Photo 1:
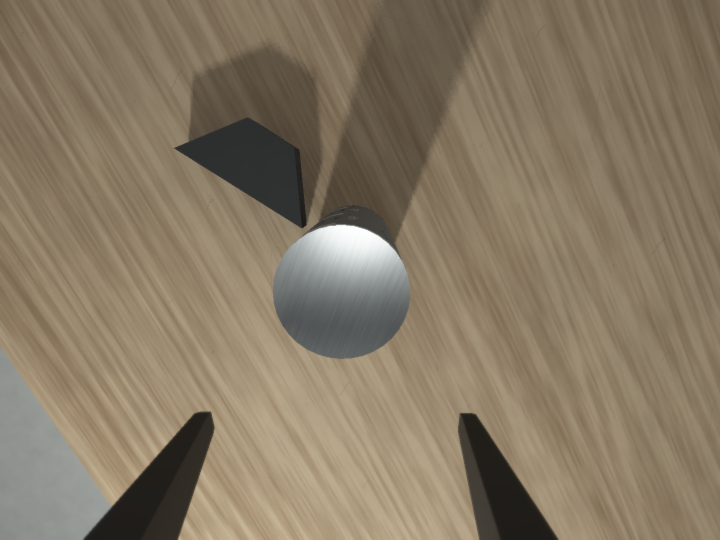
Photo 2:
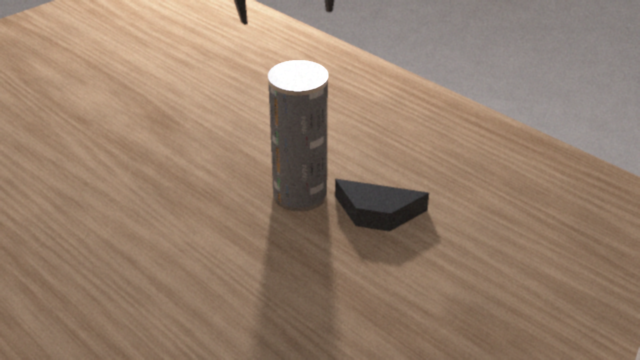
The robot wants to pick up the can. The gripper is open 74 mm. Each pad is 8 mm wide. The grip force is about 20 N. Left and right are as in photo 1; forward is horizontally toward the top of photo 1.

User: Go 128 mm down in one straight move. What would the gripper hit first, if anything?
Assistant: Nothing
